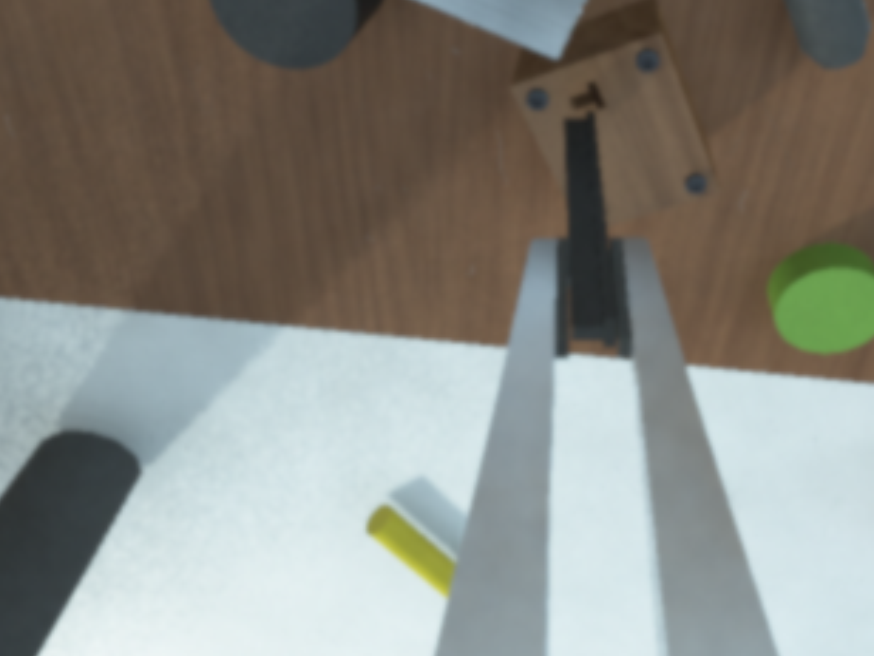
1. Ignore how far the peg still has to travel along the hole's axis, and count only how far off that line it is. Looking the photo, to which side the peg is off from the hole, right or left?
Left
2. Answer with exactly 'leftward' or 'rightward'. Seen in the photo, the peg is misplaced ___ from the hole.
leftward
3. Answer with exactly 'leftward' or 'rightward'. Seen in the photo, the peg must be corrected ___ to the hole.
rightward
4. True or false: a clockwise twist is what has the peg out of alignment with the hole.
True
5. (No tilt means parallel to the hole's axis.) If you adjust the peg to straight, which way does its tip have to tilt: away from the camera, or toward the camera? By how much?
Away from the camera, 4 degrees
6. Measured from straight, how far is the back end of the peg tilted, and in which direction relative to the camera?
4°, away from the camera
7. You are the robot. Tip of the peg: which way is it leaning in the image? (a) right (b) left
b
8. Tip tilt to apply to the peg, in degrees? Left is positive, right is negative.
-5°
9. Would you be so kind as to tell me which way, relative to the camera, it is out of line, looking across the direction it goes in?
Away from the camera
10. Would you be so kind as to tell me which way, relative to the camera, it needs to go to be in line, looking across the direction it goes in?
Toward the camera
